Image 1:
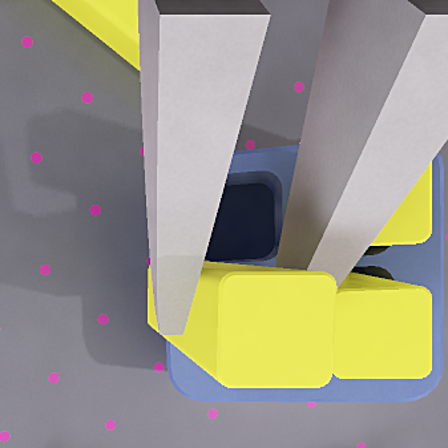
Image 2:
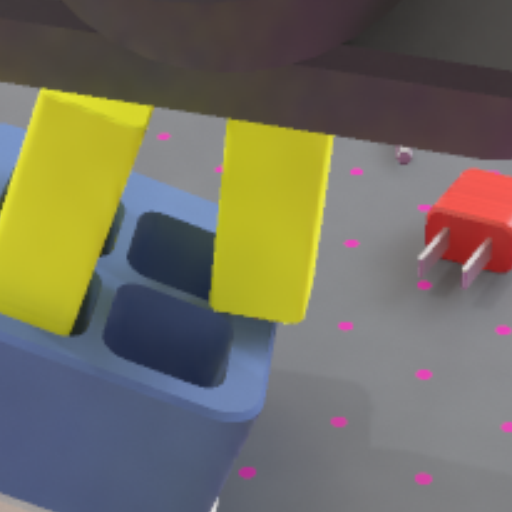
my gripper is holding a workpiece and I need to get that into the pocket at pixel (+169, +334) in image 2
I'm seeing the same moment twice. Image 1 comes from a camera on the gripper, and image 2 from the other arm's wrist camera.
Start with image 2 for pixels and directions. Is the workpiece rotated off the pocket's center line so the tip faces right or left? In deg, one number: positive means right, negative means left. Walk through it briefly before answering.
Tip at [261, 293]
30 mm back along its center line: [275, 176]
If it were straight, that would be at [311, 187]
The difference has a component of 36.8 px left
At about 4.63 px/mm, that's 36.8 / 4.63 = 7.9 mm
Its tail end leans asin(7.9 / 30) = 15° that way, so its tip points right
Final answer: 15
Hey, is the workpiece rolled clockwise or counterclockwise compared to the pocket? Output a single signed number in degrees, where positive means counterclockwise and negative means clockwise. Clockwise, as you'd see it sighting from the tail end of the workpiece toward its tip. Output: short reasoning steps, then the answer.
Across its tip, its midline runs from [218, 286] to [305, 301]
Matched to the pocket, that would run from [217, 287] to [305, 299]
So it's rolled about 3° clockwise
Final answer: -3
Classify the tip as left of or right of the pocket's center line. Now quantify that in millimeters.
Right, 14.9 mm
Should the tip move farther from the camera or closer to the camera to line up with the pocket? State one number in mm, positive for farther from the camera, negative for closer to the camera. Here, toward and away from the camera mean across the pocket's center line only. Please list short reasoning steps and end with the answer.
Tip at [261, 293], pocket at [169, 334]
Gap along the axis ≈ 2.8 mm
Pushed straight in, it lands at [257, 303]
Its miss has a component of 64.6 px farther from the camera
Scale that way ≈ 2.55 px/mm
Offset = 64.6 / 2.55 = 25.3 mm
Final answer: -25.3
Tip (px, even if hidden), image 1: [180, 294]
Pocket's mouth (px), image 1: [236, 217]
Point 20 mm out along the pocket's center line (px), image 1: [236, 214]
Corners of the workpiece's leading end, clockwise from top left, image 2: [225, 263], [311, 278], [299, 325], [210, 310]
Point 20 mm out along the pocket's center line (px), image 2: [200, 262]
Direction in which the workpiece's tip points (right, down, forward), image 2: [-0.08, 0.77, 0.63]
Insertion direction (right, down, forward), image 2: [-0.34, 0.70, 0.63]
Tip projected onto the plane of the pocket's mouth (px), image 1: [181, 294]
